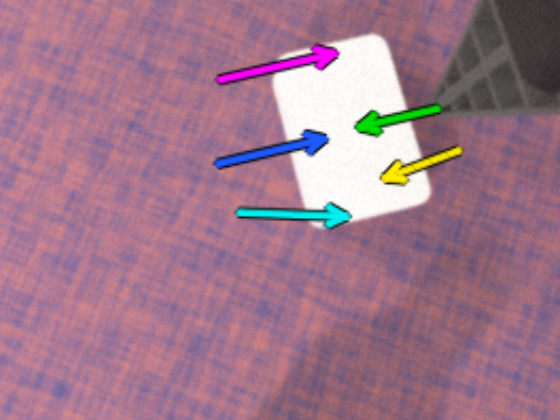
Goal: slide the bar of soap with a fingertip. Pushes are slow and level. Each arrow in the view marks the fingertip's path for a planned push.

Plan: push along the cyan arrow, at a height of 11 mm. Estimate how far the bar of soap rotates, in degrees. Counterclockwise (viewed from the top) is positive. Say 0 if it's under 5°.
19
